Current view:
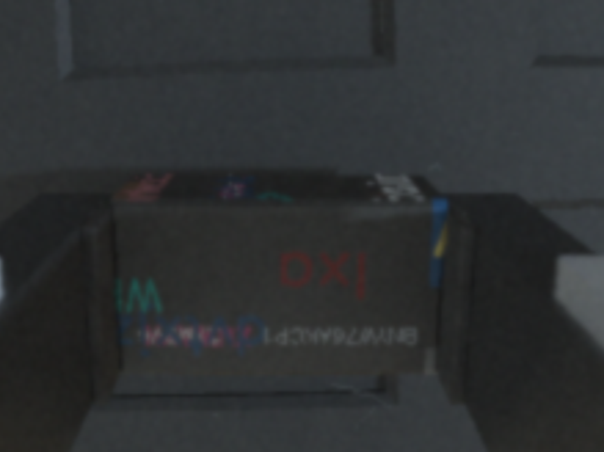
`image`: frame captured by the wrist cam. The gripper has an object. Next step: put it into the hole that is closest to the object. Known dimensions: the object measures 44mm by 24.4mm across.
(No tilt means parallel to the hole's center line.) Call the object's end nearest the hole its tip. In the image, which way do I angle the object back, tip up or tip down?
Tip down

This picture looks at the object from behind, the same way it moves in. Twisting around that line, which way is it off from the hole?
Clockwise.

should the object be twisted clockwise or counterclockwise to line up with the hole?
counterclockwise

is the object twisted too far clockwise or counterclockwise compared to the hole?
clockwise

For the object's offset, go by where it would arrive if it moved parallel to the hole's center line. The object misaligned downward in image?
No

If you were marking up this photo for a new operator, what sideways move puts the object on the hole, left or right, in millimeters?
Left, 7.6 mm

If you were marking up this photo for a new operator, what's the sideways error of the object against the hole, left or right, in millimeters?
Right, 7.6 mm
